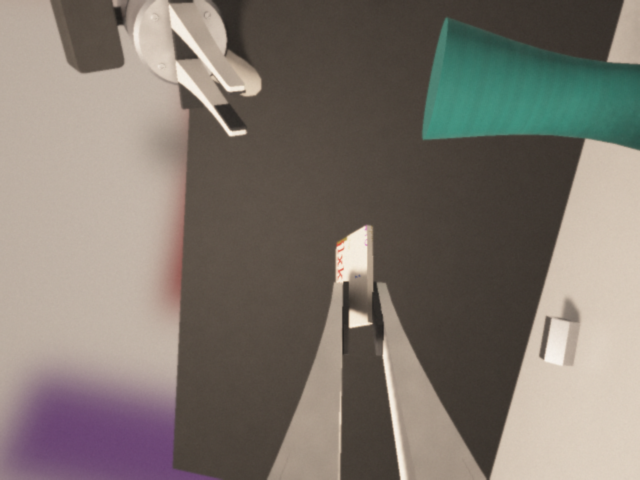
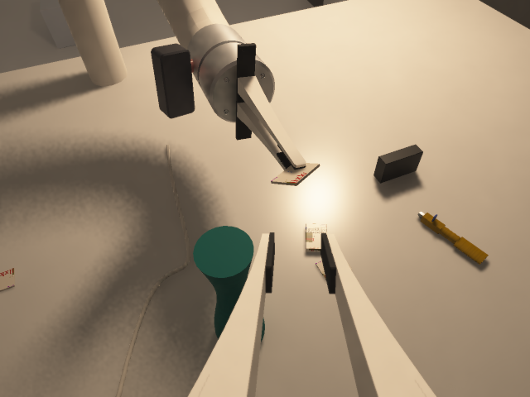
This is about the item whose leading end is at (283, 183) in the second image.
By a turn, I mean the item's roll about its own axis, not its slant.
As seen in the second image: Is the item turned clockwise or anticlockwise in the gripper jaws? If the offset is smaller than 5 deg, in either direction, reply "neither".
anticlockwise
